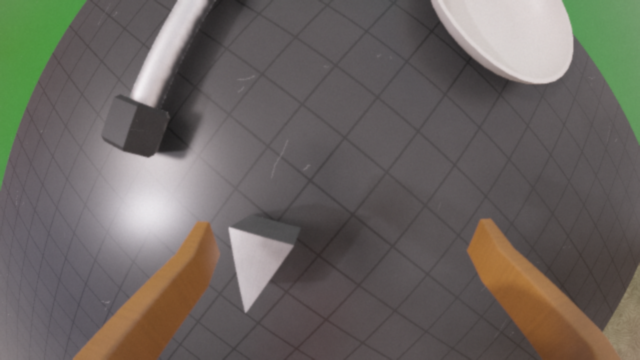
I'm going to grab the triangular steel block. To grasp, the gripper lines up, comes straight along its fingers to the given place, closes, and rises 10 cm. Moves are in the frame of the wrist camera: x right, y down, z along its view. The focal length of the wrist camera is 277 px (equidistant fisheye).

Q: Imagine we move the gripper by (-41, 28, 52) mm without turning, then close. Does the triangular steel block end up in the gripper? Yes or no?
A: Yes

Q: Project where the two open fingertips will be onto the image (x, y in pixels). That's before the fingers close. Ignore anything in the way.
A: (188, 262) and (360, 269)

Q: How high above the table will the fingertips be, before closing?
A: 21 mm

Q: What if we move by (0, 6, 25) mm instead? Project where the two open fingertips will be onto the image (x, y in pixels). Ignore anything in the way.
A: (233, 240) and (448, 238)

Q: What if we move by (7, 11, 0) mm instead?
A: (234, 267) and (485, 260)

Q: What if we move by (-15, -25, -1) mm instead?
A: (179, 176) and (445, 176)

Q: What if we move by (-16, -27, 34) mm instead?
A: (209, 173) and (413, 173)
